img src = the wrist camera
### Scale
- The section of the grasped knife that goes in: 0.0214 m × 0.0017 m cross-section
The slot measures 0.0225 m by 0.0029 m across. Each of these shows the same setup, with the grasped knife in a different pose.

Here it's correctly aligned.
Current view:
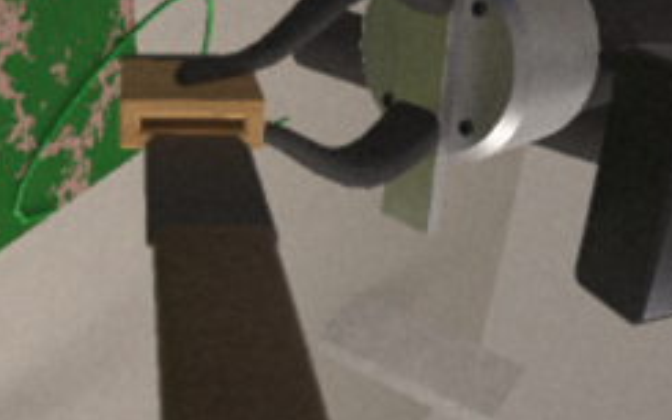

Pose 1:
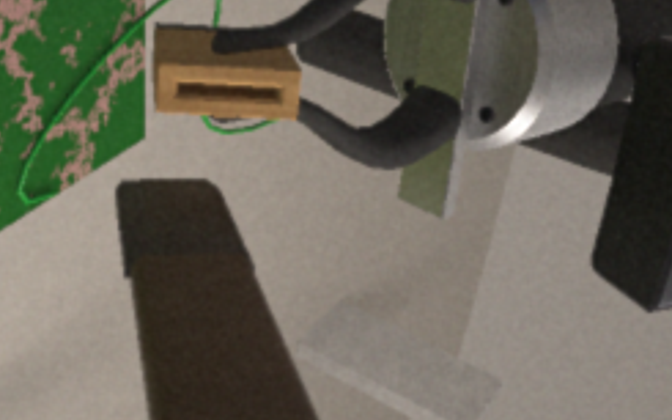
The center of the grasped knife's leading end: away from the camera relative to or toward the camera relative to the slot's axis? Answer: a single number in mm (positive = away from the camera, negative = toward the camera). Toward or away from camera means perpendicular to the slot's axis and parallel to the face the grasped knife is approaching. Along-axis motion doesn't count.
13
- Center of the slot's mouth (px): [228, 91]
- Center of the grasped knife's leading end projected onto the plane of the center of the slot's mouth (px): [162, 162]

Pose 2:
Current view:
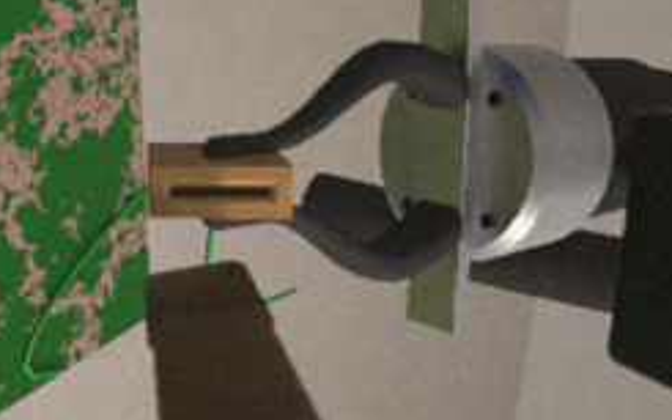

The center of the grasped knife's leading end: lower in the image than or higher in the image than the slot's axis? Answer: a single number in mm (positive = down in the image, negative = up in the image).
16
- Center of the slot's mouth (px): [222, 192]
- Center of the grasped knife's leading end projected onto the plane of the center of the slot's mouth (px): [192, 266]

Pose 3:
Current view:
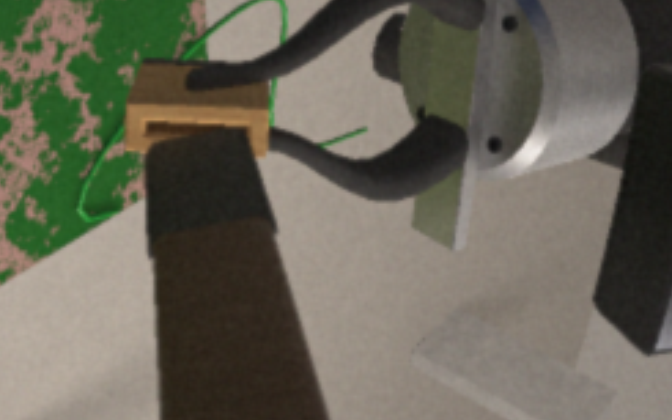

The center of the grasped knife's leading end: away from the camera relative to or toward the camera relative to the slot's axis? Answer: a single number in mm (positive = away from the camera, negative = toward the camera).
-2
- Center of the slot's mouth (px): [196, 130]
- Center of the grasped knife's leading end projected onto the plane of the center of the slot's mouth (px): [197, 121]

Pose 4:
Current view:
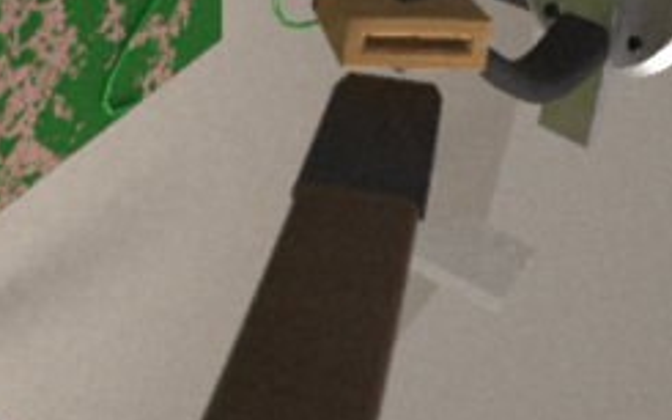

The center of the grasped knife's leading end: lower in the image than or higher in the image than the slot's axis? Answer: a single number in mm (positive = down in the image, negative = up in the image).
6
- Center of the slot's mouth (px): [417, 44]
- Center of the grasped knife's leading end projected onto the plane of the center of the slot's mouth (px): [386, 69]

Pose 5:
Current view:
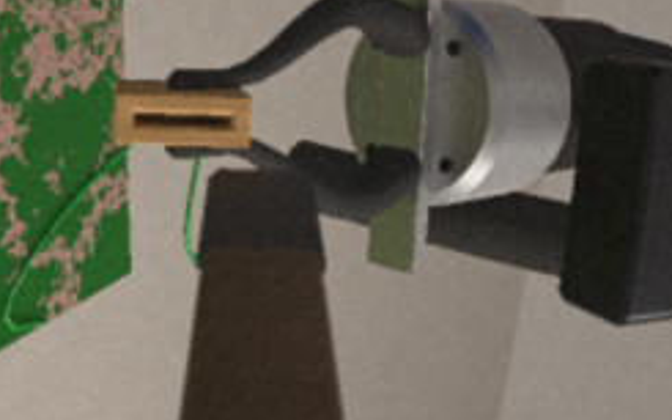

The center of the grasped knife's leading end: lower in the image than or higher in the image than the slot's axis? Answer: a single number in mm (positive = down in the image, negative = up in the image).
8
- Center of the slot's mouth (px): [183, 120]
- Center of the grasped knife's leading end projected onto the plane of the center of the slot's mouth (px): [249, 156]

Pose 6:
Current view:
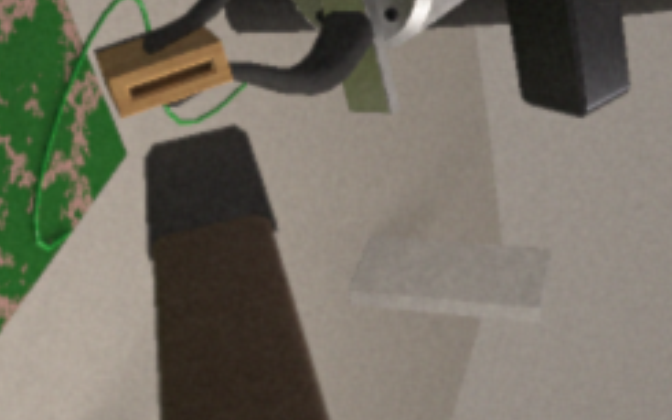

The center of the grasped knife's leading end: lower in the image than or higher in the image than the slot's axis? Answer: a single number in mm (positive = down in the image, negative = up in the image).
-1
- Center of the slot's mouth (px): [171, 79]
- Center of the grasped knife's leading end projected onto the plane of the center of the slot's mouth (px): [154, 78]

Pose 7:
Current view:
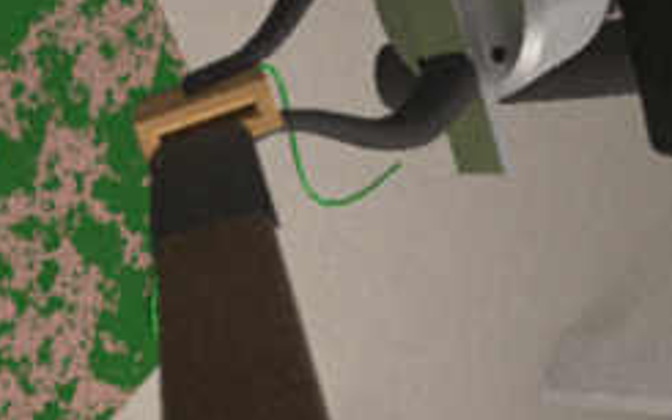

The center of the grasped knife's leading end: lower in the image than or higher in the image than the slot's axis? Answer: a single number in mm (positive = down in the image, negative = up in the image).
0
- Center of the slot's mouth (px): [207, 124]
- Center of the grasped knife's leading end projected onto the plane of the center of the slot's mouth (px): [197, 125]
